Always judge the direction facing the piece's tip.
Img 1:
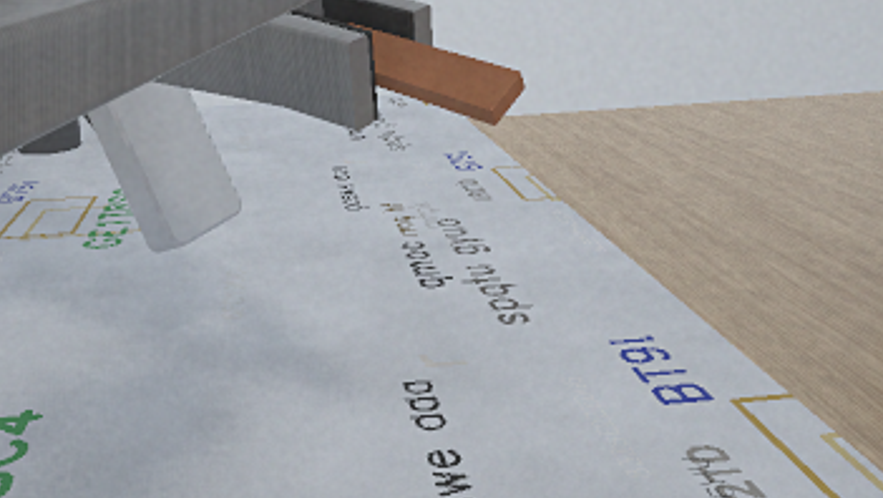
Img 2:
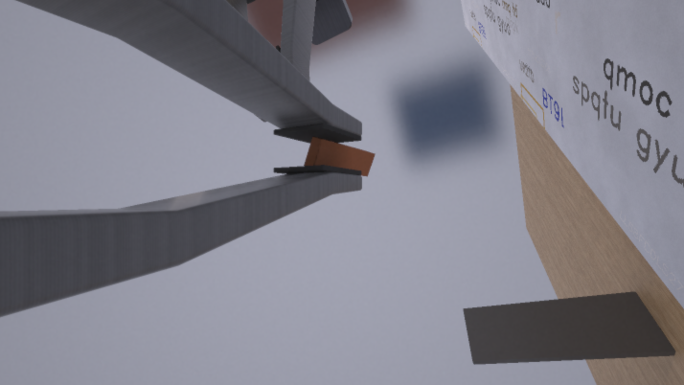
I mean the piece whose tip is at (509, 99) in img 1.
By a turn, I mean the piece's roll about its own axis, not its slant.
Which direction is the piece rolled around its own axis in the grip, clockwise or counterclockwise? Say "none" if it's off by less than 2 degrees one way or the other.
counterclockwise
